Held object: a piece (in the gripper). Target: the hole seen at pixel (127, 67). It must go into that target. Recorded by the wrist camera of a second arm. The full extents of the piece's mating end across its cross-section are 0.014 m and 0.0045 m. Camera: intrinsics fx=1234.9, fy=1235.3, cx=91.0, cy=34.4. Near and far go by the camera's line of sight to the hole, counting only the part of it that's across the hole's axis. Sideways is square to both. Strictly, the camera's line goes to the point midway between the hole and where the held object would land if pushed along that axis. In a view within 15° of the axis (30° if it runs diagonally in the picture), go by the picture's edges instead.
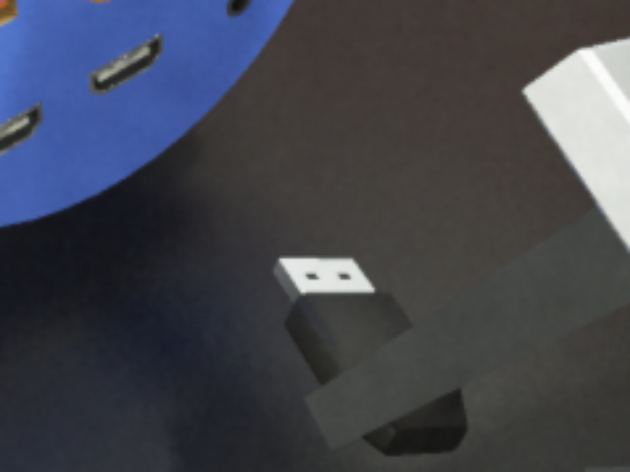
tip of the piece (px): (310, 268)
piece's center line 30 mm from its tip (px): (408, 413)
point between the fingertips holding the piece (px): (380, 393)
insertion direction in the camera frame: [-0.60, -0.52, 0.61]
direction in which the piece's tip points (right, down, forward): [-0.32, -0.52, 0.79]
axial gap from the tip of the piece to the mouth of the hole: 46.0 mm
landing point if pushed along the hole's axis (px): (131, 108)
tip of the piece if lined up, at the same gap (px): (312, 227)
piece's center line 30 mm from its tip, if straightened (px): (457, 401)
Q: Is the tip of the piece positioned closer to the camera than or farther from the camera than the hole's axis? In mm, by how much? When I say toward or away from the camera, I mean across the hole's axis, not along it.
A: farther, 9.6 mm
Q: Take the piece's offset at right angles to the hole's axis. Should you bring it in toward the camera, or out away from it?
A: In toward the camera
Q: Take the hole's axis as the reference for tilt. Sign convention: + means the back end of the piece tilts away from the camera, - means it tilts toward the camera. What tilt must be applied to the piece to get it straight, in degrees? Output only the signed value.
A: +15.6
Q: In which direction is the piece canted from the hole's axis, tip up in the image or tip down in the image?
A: up
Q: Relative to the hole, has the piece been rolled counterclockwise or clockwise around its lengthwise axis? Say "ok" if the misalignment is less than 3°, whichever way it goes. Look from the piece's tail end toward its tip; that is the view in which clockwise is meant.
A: clockwise
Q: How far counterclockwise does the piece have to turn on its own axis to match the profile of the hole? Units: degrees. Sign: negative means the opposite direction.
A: 25.7
